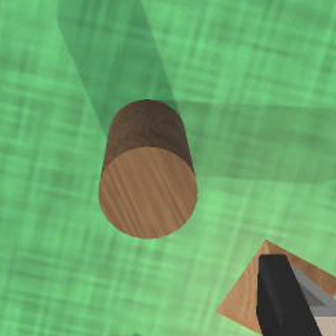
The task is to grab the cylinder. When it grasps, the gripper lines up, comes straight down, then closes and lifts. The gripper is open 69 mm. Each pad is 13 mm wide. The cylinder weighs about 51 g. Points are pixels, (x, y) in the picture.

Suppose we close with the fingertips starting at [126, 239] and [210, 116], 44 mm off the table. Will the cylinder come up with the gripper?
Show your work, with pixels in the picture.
Way in: clear.
The fingers overlap it by 23 mm from their tips.
Width at the pads: 38 mm
Once gripped, the pads press on it about 10° from head-on.
Weight: about 51 g
Center of mass: [147, 161], 10 mm horizontally from the middle of where it's gripped
The pads can hold that.
Answer: Yes.
